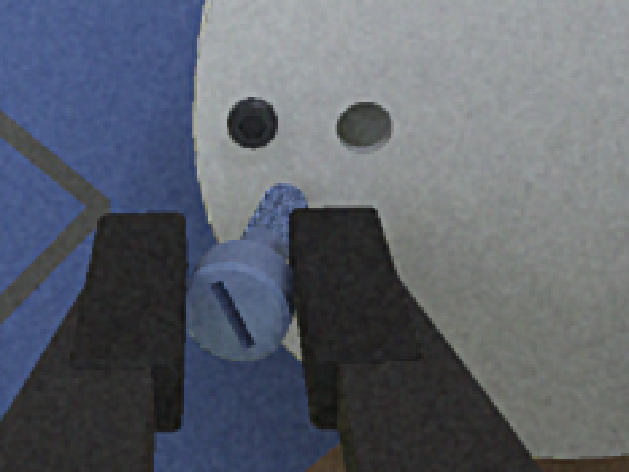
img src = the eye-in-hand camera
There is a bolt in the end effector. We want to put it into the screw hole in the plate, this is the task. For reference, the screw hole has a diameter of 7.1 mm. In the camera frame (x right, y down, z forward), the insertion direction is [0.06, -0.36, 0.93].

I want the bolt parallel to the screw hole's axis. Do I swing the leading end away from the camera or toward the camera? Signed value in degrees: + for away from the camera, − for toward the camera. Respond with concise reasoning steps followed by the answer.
Leading end at (285, 204)
20 mm back along its center line: (252, 274)
If it were straight, that would be at (293, 285)
The difference has a component of 15.7 px toward the camera
At about 8.04 px/mm, that's 15.7 / 8.04 = 2.0 mm
Its back end leans asin(2.0 / 20) = 6° that way, so its leading end points away from the camera
So: -6
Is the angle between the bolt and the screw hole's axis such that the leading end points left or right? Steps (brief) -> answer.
Leading end at (285, 204)
20 mm back along its center line: (252, 274)
If it were straight, that would be at (293, 285)
The difference has a component of 38.5 px left
At about 9.16 px/mm, that's 38.5 / 9.16 = 4.2 mm
Its back end leans asin(4.2 / 20) = 12° that way, so its leading end points right
So: right
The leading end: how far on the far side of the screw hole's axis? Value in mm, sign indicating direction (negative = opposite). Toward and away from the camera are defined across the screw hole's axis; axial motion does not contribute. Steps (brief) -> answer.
Leading end at (285, 204), screw hole at (364, 128)
Gap along the axis ≈ 2.8 mm
Pushed straight in, it lands at (284, 194)
Its miss has a component of 50.0 px away from the camera
Scale that way ≈ 7.15 px/mm
Offset = 50.0 / 7.15 = 7.0 mm
So: 7.0
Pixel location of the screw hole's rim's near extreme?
(359, 102)
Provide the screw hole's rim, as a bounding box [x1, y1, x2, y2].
[336, 102, 392, 153]
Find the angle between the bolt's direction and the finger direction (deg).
15 degrees
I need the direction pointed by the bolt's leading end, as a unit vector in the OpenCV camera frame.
[0.28, -0.31, 0.91]
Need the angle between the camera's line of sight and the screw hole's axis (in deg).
23 degrees
